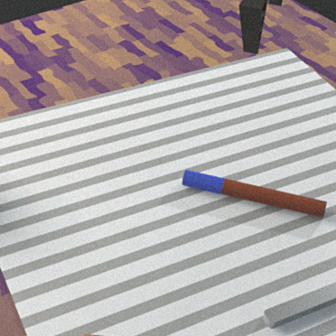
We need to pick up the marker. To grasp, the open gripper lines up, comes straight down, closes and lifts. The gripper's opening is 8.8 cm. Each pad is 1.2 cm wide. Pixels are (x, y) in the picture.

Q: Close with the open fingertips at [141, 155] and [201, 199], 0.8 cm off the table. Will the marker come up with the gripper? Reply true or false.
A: false
